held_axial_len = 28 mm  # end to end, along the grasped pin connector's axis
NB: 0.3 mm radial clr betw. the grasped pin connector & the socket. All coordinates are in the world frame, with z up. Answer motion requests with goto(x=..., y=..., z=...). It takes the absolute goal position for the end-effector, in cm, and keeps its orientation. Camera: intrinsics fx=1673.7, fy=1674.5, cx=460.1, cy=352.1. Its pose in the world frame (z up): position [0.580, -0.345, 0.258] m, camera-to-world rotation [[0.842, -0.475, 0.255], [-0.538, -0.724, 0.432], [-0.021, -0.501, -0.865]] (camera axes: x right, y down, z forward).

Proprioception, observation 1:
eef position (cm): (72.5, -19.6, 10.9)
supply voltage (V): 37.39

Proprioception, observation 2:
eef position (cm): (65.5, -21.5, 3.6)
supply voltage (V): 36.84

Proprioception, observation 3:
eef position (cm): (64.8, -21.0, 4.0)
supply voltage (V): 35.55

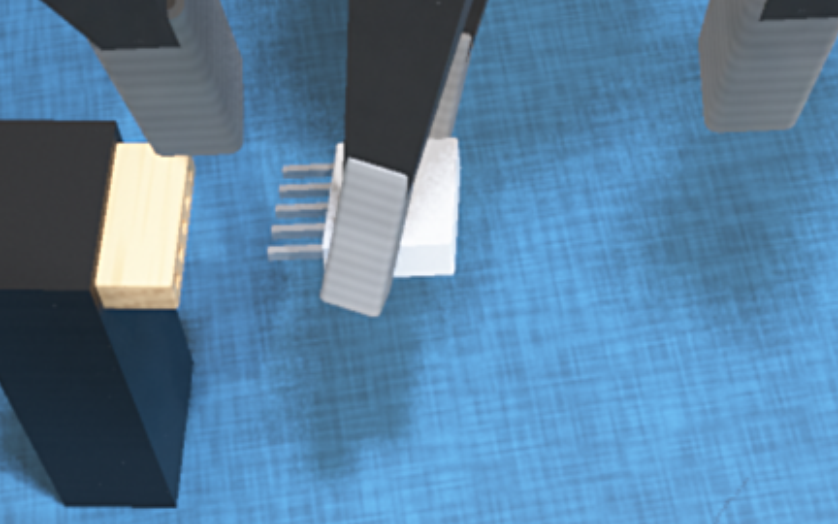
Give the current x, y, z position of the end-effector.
(64.8, -21.0, 4.0)
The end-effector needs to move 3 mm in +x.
goto(x=65.1, y=-21.0, z=4.0)
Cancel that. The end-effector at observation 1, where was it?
(72.5, -19.6, 10.9)
